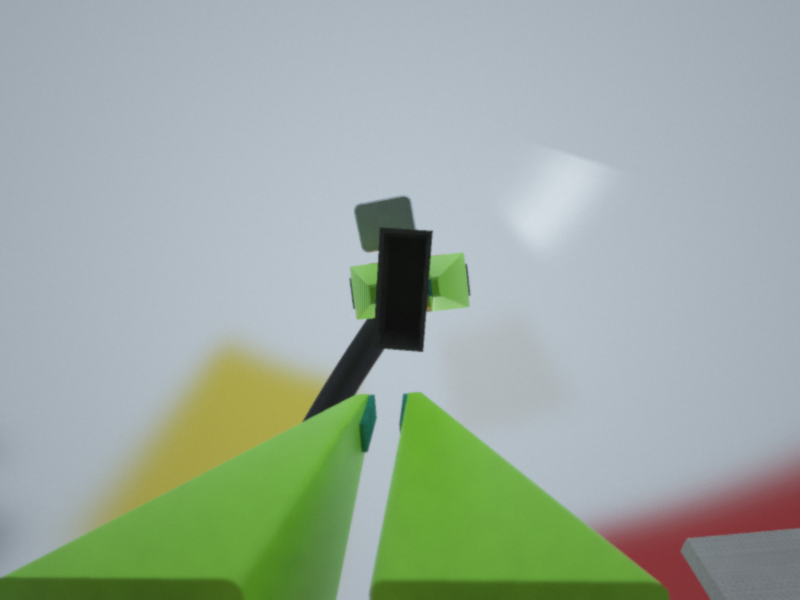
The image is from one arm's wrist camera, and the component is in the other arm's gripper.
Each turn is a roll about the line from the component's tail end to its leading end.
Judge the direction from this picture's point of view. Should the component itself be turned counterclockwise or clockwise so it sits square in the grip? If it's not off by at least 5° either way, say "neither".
counterclockwise

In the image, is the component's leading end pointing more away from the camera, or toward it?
toward

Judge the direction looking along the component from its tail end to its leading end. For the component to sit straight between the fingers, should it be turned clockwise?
yes
